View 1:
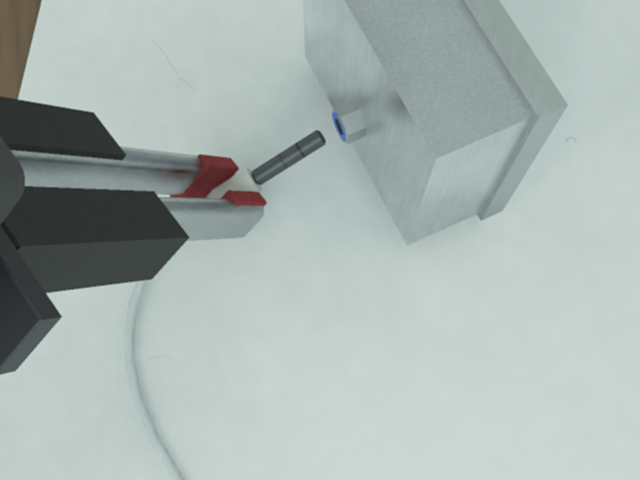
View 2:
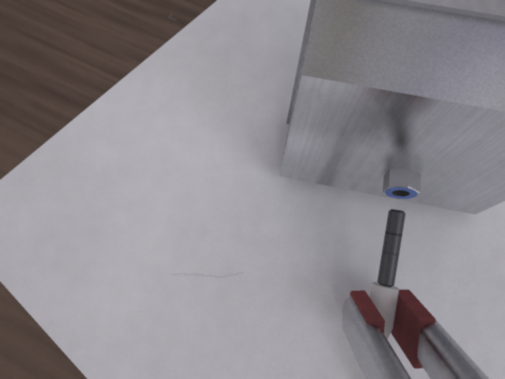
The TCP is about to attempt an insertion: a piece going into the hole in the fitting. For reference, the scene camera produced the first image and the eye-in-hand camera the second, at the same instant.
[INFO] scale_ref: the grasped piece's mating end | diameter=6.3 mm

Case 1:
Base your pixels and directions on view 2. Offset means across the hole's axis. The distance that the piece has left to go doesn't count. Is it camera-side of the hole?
No.
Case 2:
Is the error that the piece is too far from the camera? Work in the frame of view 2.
Yes
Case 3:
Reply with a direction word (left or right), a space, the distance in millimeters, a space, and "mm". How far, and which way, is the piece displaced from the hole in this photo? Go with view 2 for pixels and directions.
left 0.8 mm
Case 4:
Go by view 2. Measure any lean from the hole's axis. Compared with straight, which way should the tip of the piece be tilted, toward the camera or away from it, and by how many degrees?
Away from the camera, 18°
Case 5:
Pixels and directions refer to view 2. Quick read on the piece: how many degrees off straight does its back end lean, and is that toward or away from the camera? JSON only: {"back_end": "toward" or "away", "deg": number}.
{"back_end": "away", "deg": 18}
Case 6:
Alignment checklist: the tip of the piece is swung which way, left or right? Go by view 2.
right
